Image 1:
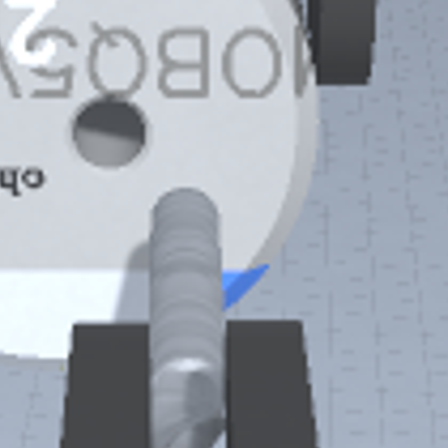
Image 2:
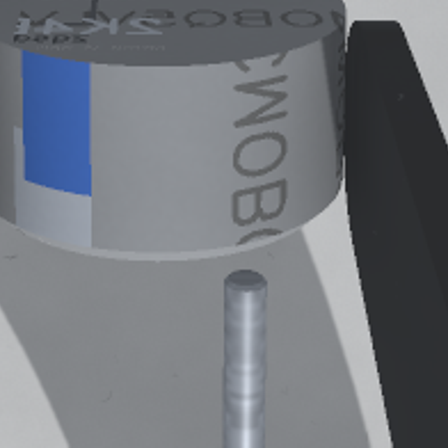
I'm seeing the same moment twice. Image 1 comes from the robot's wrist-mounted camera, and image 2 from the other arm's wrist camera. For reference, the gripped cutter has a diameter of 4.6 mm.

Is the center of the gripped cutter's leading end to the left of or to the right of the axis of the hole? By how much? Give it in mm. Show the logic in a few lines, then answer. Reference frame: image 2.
Leading end at (245, 277), hole at (196, 182)
Gap along the axis ≈ 11.8 mm
Pushed straight in, it lands at (246, 174)
Its miss has a component of 49.8 px to the right
Scale that way ≈ 9.5 px/mm
Offset = 49.8 / 9.5 = 5.2 mm
Final answer: right, 5.2 mm
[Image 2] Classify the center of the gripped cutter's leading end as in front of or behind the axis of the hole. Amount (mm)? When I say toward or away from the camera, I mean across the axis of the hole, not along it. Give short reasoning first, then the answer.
Image 2: leading end at (245, 277), hole at (196, 182)
Image 1: leading end at (184, 217), hole at (109, 135)
Let g be the gap along the axis, d the offset away from image 2's camera, and s the offset to the right in image 2
s ≈ 5.2 mm
In image 2 it looks 10.0 mm out along the axis: 0.92 g - 0.4 d + 0.01 s = 10.0
In image 1 it looks 5.1 mm out along the axis: 0.3 g + 0.95 d - 0.11 s = 5.1
Solving: g = 11.8 mm, d = 2.2 mm
Final answer: behind, 2.2 mm
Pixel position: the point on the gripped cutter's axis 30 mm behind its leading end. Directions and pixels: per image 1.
(187, 392)
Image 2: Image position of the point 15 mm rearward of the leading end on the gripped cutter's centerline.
(244, 405)
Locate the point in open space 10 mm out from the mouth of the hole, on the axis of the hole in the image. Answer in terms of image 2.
(196, 270)
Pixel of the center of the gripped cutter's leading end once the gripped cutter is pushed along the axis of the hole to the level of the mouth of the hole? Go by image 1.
(184, 163)
